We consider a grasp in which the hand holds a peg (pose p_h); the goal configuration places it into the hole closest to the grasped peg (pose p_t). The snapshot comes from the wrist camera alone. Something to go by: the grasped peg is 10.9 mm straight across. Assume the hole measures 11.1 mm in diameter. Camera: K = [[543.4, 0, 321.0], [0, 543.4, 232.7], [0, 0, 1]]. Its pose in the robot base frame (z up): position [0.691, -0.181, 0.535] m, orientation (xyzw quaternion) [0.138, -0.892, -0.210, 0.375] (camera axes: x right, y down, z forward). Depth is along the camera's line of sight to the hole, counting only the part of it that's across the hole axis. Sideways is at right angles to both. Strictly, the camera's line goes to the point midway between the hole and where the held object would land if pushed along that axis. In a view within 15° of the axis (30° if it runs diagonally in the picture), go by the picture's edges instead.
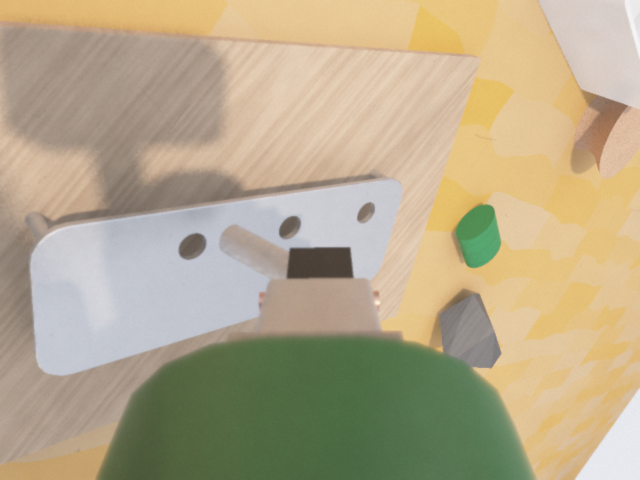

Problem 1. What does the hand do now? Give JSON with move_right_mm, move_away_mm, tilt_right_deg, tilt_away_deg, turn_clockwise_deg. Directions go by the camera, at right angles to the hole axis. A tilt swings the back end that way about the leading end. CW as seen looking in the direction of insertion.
{"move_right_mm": -11.1, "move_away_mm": 2.2, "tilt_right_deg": -13, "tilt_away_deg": -7, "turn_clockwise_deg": 0}
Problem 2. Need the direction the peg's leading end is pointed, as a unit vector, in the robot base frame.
[0.22, 0.12, -0.97]
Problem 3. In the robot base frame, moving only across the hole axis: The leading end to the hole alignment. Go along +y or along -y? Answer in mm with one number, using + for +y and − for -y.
+10.6
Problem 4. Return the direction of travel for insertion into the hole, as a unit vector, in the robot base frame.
[0.00, 0.00, -1.00]
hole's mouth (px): (192, 246)
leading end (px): (228, 237)
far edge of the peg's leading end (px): (232, 243)
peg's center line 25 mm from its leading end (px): (282, 266)
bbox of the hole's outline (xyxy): [178, 233, 206, 259]
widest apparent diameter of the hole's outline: 31 px
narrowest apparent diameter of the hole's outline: 23 px
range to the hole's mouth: 20.1 cm
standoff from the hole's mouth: 11.4 mm
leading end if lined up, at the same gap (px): (207, 262)
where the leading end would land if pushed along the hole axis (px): (212, 222)
